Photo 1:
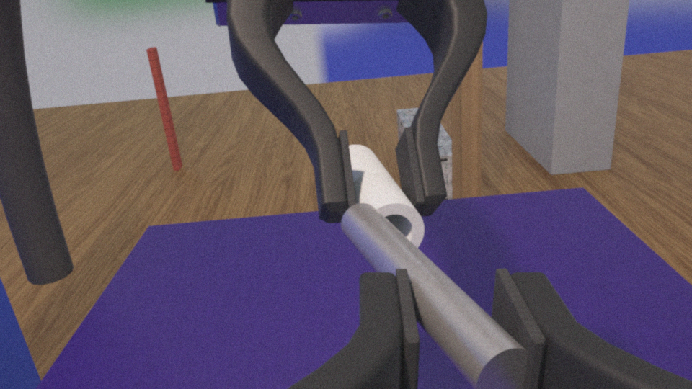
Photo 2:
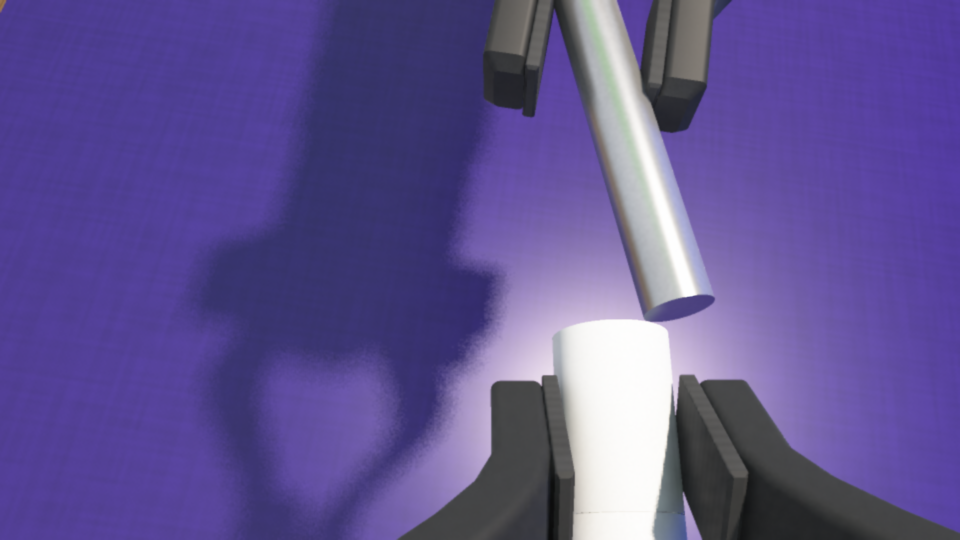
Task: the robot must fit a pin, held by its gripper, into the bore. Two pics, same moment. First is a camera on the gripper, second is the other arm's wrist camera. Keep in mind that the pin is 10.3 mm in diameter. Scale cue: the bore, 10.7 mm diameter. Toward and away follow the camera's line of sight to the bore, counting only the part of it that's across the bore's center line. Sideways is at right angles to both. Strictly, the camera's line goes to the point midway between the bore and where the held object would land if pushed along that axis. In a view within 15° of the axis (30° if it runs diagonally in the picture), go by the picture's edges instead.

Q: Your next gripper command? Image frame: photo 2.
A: Swing the pin's rear end 10.7 degrees right, pivoting on its tip. Shift the pin 10 mm left and 3 mm away from the camera. Then slide it straight in.
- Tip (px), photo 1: (360, 221)
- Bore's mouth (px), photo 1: (393, 233)
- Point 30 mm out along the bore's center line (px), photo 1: (427, 291)
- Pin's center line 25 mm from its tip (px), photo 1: (403, 267)
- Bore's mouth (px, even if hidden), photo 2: (609, 337)
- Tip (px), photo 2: (679, 308)
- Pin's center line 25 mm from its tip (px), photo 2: (632, 159)
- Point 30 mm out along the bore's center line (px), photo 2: (597, 159)
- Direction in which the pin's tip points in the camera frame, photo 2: [0.19, 0.91, -0.38]
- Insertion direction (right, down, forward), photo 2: [0.00, 0.93, -0.37]
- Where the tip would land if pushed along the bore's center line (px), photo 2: (680, 326)
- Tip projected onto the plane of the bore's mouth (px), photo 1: (358, 217)
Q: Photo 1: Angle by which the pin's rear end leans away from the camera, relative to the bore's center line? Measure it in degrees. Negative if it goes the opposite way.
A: +5.6
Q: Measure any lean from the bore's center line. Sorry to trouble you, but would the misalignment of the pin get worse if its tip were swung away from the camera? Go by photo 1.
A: No
